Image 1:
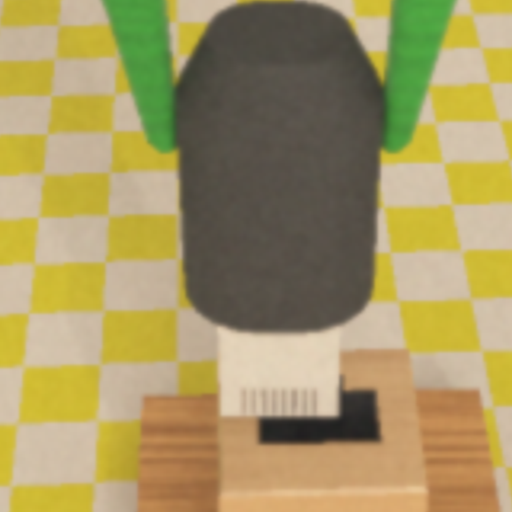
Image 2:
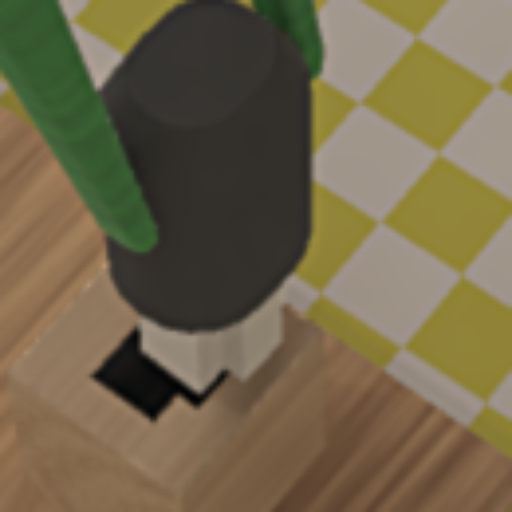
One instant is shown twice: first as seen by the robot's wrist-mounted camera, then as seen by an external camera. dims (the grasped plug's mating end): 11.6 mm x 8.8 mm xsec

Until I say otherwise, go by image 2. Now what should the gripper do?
Shift the grasped plug 4 mm to the left and 1 mm nearer to the camera. Then guide it straight in.
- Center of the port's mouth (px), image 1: (318,416)
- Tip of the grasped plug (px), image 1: (279,392)
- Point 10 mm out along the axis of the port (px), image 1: (320,346)
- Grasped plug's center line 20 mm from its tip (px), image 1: (279,244)
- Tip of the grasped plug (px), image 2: (214,327)
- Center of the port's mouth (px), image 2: (166,349)
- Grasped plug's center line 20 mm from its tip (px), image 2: (208,214)
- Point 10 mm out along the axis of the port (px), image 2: (162,295)
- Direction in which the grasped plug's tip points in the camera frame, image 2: [0.00, 0.57, 0.82]
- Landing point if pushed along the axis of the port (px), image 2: (215,333)
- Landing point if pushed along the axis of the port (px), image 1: (279,400)

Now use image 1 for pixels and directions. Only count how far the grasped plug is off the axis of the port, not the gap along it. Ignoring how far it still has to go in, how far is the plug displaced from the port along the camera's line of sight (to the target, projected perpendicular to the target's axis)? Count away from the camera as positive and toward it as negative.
+2 mm

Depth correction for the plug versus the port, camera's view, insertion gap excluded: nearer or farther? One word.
nearer
